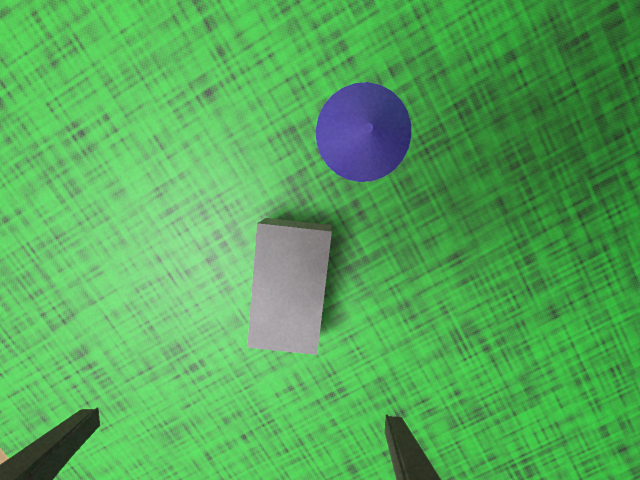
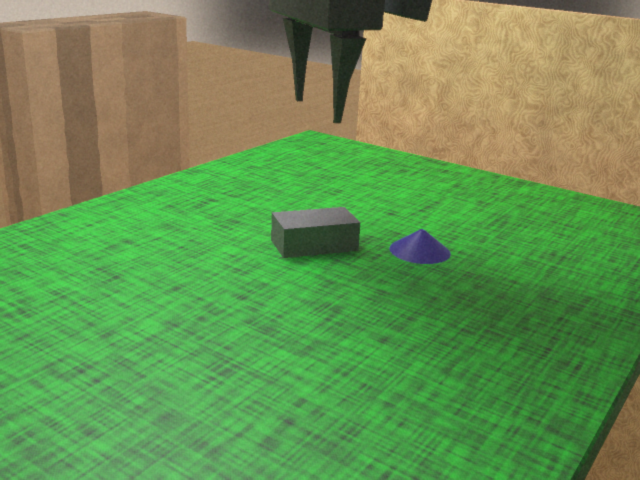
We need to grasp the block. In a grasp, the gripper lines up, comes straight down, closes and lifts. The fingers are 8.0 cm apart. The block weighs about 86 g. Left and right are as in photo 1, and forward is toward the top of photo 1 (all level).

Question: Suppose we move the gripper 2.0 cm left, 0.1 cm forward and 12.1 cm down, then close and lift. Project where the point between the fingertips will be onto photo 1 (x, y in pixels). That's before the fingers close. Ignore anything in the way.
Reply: [255, 284]

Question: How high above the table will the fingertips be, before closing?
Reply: 1.1 cm

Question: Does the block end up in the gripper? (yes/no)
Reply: no

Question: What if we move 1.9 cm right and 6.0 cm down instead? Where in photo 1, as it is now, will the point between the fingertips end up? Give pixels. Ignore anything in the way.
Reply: [315, 327]

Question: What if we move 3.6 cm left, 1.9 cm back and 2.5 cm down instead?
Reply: [162, 418]

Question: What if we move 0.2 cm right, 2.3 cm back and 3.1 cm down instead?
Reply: [269, 416]
